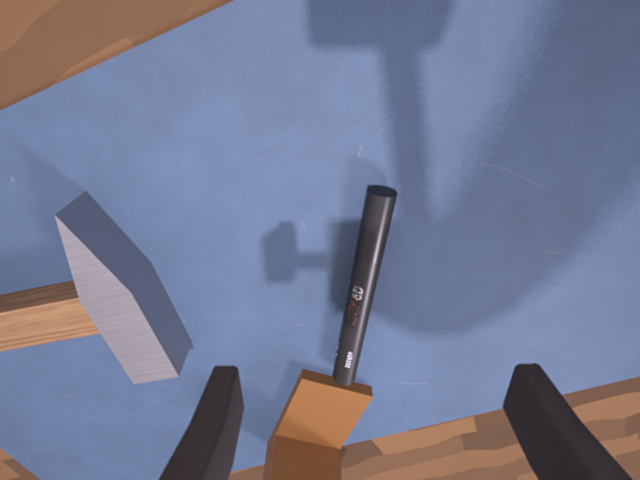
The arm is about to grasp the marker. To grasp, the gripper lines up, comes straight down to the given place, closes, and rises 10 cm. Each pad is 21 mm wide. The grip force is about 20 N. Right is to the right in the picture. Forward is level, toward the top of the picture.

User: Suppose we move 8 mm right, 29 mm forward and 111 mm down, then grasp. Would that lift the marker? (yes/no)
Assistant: no

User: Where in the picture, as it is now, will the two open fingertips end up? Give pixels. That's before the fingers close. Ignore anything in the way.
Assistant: (289, 173) and (450, 172)

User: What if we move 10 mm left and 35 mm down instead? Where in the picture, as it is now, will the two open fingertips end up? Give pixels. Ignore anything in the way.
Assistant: (230, 314) and (443, 312)

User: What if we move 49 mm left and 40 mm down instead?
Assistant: (136, 305) and (343, 303)

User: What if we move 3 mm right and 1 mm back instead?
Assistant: (253, 392) and (518, 390)

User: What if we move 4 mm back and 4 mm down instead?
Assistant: (245, 388) and (499, 386)

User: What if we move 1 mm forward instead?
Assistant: (241, 387) and (508, 385)

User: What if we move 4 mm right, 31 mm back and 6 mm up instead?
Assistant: (259, 466) and (504, 465)

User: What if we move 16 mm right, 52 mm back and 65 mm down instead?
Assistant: (304, 355) and (464, 354)
